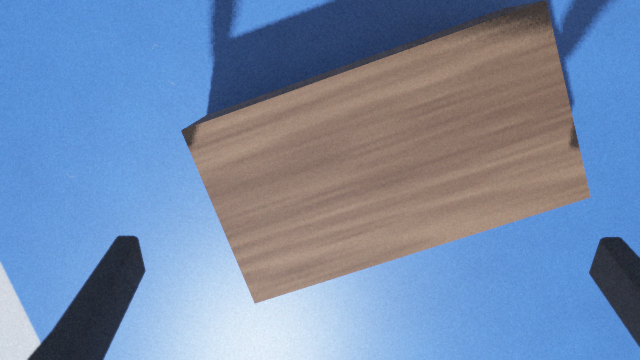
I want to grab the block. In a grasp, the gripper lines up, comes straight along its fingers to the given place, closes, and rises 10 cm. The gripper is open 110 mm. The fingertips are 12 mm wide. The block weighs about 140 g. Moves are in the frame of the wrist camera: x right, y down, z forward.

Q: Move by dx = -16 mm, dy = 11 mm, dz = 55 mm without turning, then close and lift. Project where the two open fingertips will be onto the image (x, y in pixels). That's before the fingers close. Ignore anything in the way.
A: [150, 262] and [462, 263]

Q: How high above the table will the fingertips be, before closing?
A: 18 mm

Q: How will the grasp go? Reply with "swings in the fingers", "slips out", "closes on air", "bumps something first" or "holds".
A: slips out

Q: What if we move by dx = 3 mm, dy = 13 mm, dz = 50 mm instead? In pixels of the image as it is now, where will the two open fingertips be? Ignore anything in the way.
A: [202, 272] and [525, 273]
